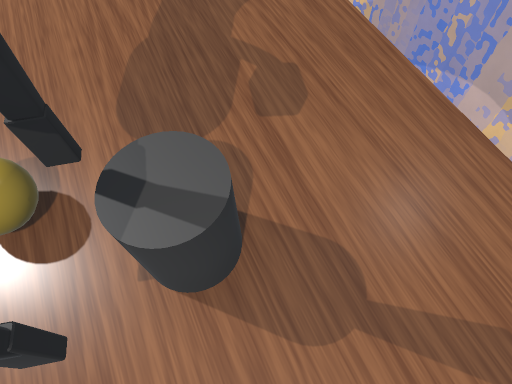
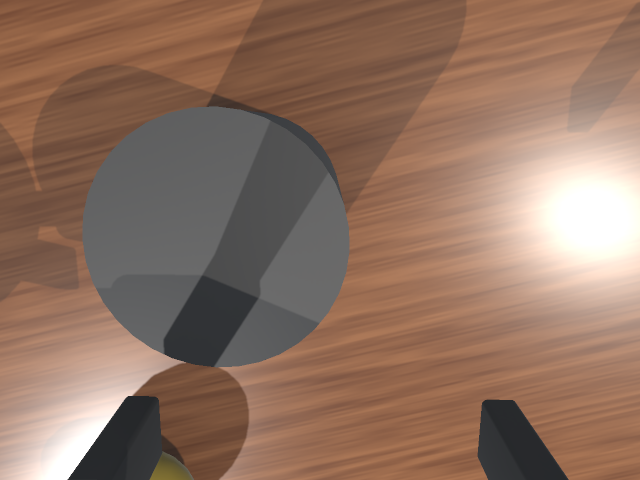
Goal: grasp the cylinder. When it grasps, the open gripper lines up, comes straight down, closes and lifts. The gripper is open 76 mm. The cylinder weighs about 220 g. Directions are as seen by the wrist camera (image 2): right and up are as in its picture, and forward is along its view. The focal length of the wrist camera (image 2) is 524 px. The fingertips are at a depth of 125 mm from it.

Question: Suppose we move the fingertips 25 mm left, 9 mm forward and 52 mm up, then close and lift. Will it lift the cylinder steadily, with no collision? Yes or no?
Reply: Yes

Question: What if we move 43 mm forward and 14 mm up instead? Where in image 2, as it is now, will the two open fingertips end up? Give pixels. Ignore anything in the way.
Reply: [201, 335] and [438, 337]

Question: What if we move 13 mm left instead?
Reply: [108, 425] and [426, 429]

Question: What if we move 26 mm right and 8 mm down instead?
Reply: [269, 460] and [587, 463]

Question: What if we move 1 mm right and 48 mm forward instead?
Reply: [207, 374] and [437, 377]

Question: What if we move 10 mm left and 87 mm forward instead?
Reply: [200, 349] and [388, 351]
